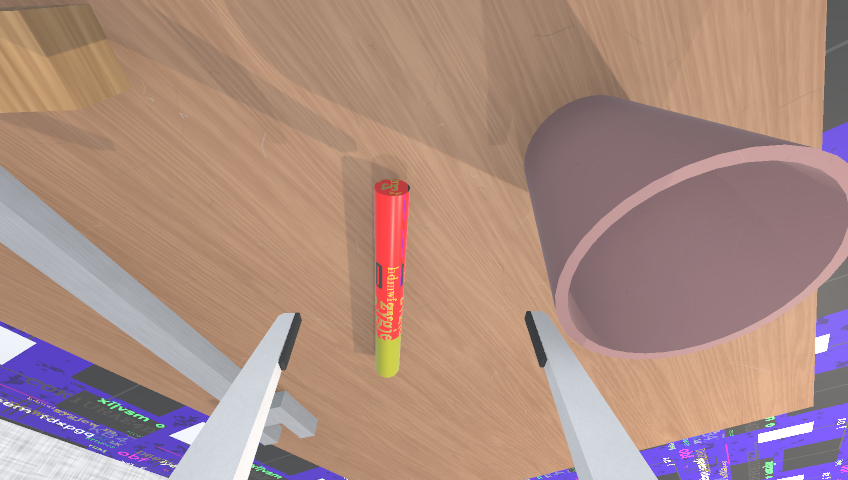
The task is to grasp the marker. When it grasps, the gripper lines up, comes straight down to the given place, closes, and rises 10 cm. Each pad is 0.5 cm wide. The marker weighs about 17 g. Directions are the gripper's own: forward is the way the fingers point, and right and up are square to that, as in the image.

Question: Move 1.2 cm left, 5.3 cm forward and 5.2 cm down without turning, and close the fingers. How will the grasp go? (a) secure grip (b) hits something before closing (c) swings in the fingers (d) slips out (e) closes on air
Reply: a

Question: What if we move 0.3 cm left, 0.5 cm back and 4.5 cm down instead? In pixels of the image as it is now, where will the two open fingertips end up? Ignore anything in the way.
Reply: (312, 391) and (503, 389)

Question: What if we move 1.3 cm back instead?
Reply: (291, 345) and (534, 343)

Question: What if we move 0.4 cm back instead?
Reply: (298, 324) and (527, 322)

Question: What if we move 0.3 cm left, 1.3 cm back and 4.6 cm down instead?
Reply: (307, 412) and (505, 409)

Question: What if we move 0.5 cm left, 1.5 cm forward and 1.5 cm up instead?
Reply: (291, 259) and (511, 259)

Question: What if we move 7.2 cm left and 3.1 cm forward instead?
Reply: (153, 262) and (347, 262)

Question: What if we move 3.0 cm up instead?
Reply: (283, 255) and (542, 254)

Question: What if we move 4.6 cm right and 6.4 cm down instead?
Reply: (421, 402) and (592, 399)
